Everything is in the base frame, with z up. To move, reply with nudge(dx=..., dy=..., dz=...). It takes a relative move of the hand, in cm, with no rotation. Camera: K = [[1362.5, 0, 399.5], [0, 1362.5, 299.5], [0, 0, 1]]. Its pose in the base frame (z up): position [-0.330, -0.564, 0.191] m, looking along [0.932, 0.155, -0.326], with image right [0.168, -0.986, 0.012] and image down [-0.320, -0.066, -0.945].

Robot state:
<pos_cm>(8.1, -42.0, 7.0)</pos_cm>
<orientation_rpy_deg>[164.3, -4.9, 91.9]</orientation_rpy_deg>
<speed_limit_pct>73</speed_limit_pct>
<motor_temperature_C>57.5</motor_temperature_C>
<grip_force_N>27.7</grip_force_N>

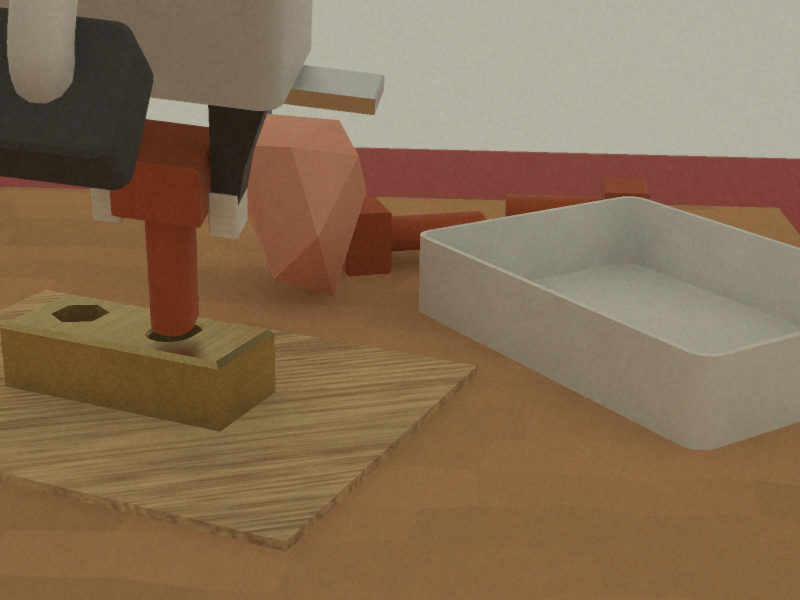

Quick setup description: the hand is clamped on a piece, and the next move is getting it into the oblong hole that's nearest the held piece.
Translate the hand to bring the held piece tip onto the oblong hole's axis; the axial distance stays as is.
nudge(dx=0.2, dy=0.1, dz=0.0)
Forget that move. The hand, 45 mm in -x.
nudge(dx=-4.5, dy=0.0, dz=0.0)
